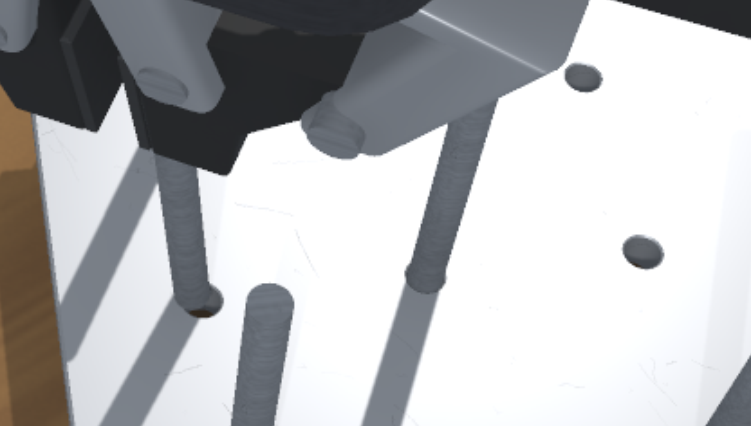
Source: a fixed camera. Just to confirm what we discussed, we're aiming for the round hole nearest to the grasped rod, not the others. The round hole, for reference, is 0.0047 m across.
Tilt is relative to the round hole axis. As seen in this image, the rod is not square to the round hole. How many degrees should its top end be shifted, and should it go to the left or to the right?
5 degrees, to the right
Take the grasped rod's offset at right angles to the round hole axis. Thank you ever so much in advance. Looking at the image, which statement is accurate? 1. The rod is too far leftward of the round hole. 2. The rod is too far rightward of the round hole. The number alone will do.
1
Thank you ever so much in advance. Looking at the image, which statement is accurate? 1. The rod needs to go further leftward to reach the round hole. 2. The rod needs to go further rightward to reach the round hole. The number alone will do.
2
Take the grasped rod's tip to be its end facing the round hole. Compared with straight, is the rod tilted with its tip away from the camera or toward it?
It's tilted with its tip away from the camera.
